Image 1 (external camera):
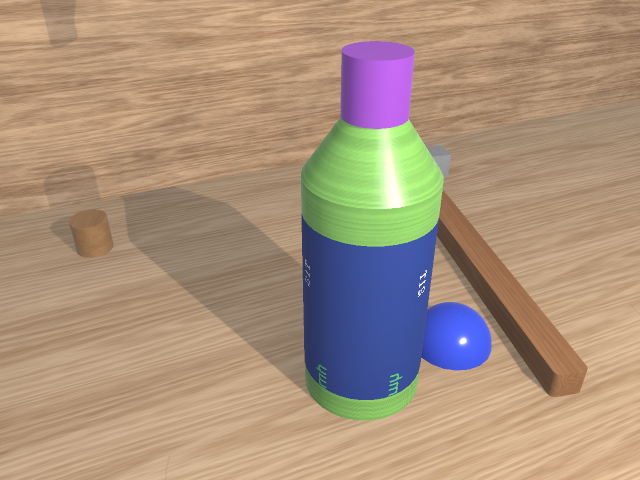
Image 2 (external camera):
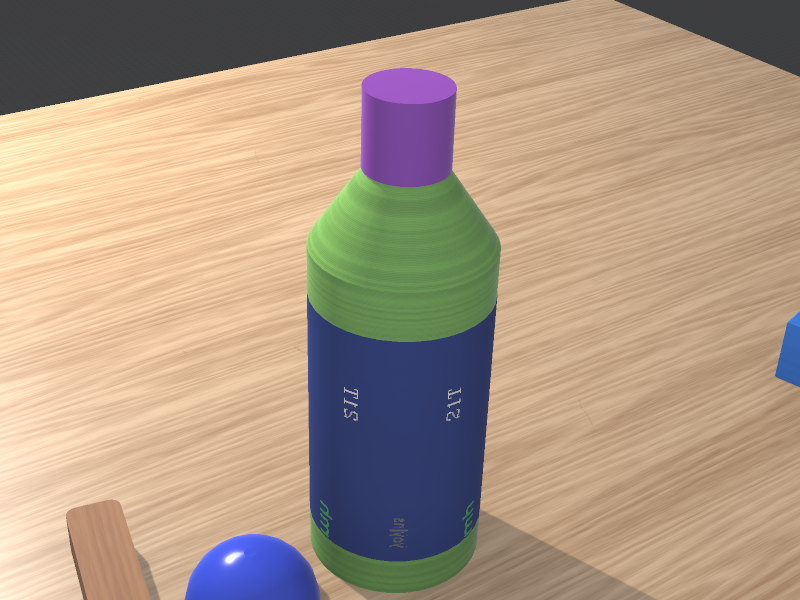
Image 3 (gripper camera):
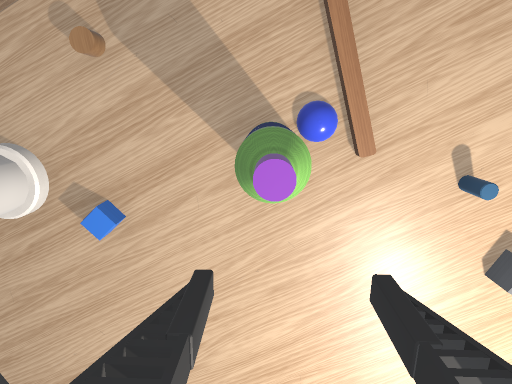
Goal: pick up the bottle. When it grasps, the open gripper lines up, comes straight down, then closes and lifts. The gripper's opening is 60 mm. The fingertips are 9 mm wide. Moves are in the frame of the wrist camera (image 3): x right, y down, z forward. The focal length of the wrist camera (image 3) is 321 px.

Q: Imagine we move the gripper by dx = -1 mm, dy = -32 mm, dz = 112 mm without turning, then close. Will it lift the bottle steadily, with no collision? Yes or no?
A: No
